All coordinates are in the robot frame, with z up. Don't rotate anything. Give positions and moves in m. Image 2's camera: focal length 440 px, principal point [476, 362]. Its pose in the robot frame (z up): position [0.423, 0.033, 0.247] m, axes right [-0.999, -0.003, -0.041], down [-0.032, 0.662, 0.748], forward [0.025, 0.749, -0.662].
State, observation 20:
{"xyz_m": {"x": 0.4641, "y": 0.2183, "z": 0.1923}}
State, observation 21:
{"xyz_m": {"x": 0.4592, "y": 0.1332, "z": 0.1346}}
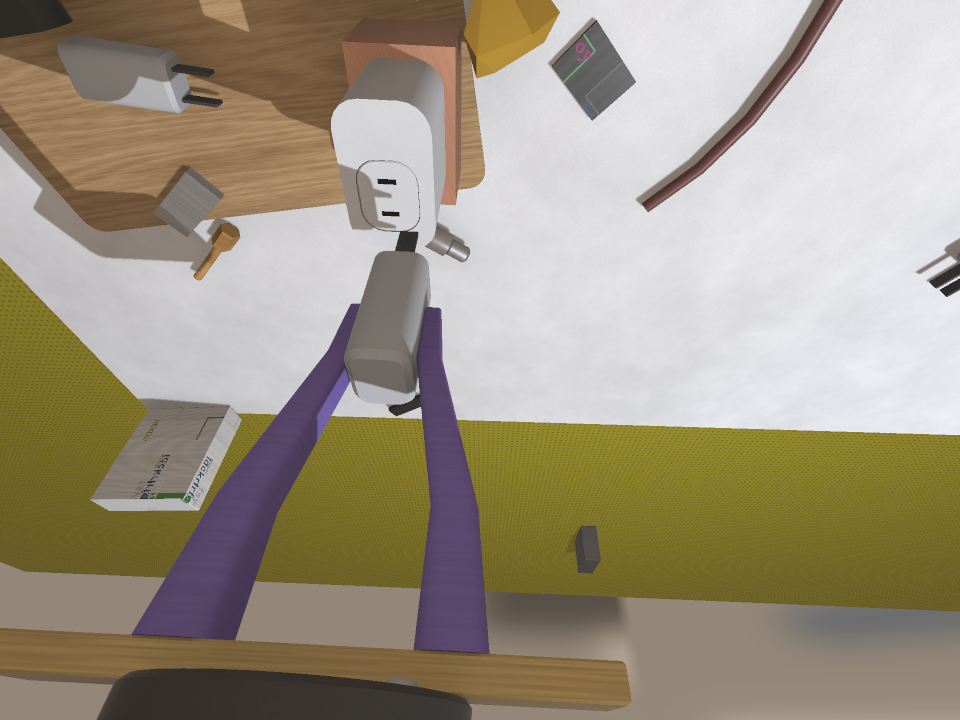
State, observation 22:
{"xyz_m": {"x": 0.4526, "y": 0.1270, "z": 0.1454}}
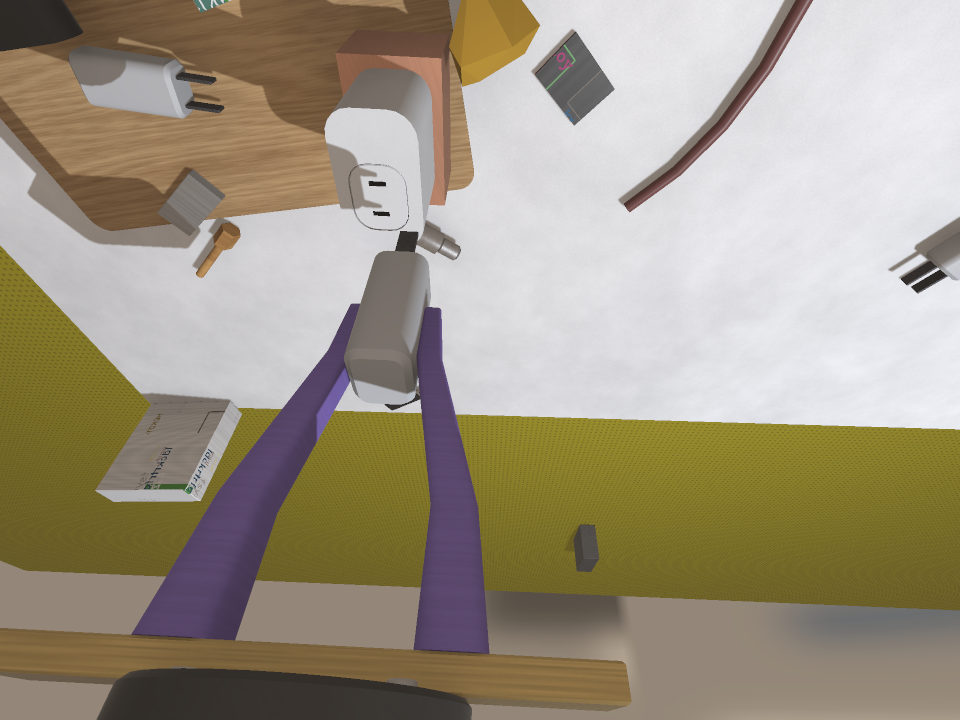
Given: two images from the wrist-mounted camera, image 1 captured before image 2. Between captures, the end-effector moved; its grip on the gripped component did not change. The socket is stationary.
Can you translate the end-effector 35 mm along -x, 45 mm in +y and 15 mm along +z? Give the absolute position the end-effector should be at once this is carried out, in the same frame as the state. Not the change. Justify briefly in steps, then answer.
Now at {"x": 0.4526, "y": 0.1270, "z": 0.1454}
Move by {"x": -0.0350, "y": 0.0450, "z": 0.0150}
x: 0.4526 - 0.0350 = 0.4176
y: 0.1270 + 0.0450 = 0.1720
z: 0.1454 + 0.0150 = 0.1604
So: {"x": 0.4176, "y": 0.1720, "z": 0.1604}
